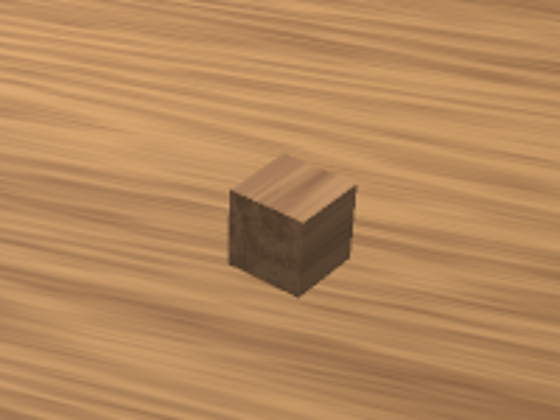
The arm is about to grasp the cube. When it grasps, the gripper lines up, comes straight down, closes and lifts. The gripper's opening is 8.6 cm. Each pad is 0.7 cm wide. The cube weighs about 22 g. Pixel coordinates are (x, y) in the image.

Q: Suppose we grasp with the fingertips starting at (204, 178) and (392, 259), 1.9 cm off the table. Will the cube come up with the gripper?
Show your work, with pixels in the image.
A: Way in: clear.
The fingers overlap it by 1.4 cm from their tips.
Width at the pads: 3.3 cm
Once gripped, the pads press on it head-on.
Weight: about 22 g
Center of mass: (291, 224), 0.2 cm horizontally from the middle of where it's gripped
The pads can hold that.
Answer: Yes.
